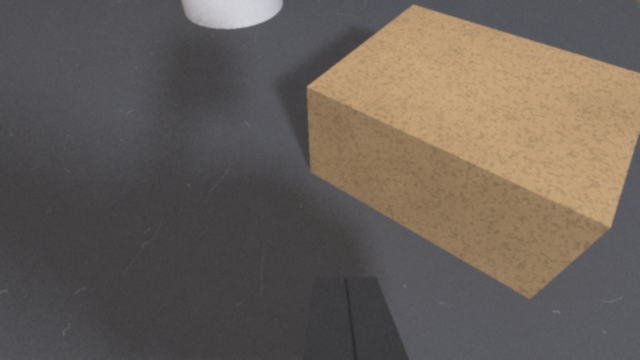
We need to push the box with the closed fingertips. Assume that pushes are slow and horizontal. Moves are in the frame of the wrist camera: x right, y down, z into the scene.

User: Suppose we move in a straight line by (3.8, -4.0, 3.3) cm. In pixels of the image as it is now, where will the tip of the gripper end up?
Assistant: (431, 174)

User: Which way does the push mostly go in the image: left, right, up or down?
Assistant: up

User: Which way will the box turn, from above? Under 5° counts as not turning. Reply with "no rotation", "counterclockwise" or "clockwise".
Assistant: no rotation

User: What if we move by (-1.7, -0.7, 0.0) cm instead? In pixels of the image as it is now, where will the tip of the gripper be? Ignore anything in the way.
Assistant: (292, 275)
